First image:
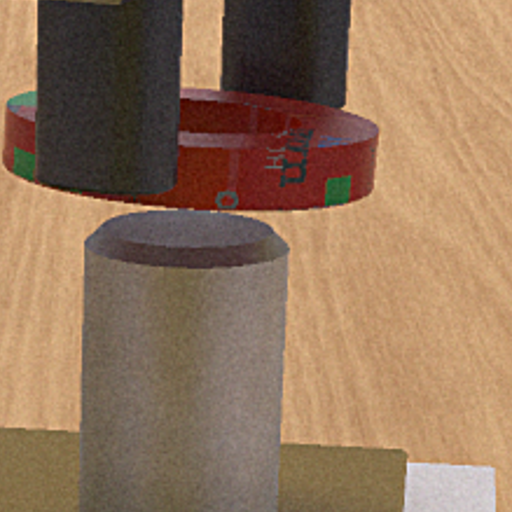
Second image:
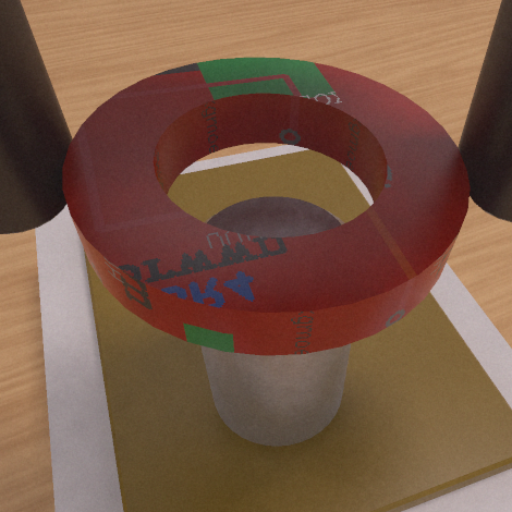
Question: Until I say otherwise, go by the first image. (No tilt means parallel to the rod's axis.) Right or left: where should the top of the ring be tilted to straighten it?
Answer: left
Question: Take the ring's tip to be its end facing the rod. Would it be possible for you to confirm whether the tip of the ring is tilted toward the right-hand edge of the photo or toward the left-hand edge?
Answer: It is tilted toward the left-hand edge.
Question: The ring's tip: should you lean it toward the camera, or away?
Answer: away
